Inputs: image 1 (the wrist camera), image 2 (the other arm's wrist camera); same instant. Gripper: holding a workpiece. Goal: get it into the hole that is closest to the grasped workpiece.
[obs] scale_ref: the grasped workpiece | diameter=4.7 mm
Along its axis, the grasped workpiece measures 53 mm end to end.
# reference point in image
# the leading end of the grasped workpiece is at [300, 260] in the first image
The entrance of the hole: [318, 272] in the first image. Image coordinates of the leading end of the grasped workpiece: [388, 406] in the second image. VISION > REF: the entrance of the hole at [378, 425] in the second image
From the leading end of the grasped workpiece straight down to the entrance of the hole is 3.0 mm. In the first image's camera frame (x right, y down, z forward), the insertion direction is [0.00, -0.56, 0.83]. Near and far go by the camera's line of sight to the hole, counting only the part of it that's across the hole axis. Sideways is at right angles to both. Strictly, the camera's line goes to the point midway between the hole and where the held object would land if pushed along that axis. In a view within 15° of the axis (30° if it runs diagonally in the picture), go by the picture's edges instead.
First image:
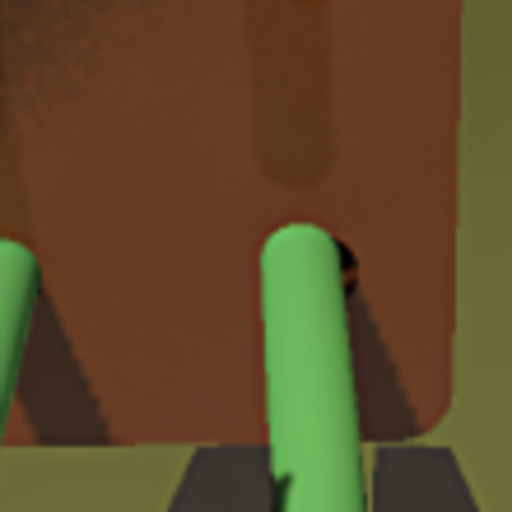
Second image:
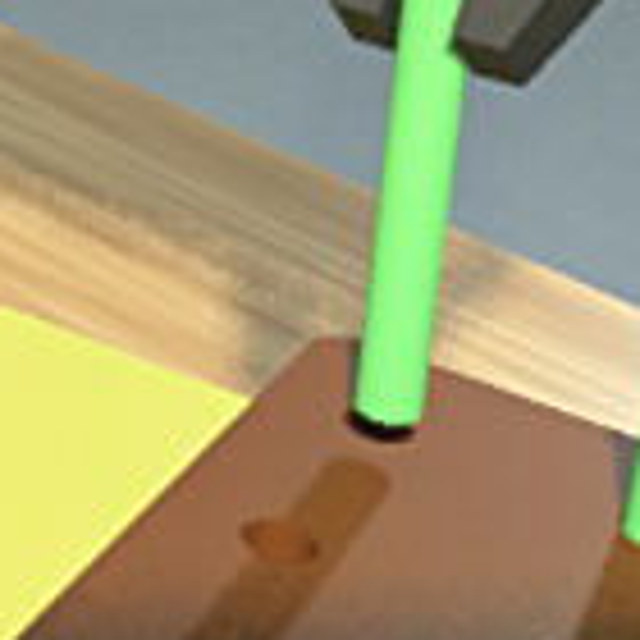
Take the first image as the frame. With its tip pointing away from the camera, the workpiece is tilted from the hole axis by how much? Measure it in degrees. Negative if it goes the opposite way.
2
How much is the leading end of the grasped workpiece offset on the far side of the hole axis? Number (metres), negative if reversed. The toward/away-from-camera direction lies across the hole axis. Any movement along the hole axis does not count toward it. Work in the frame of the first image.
-0.002
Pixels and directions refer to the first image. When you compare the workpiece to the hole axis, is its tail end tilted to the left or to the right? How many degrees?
3° right
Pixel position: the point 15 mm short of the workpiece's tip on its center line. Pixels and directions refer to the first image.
[309, 378]
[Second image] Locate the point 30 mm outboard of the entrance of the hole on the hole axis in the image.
[448, 45]
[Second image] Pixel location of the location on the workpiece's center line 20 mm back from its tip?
[420, 150]
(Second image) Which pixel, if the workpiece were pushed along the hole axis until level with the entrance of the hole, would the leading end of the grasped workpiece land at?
[381, 443]
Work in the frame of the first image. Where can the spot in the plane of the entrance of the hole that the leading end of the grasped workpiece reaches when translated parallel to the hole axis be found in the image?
[300, 238]
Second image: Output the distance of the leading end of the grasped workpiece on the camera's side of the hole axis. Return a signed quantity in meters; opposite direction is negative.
0.003
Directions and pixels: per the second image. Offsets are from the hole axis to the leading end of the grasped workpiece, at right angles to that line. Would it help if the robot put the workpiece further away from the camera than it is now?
Yes
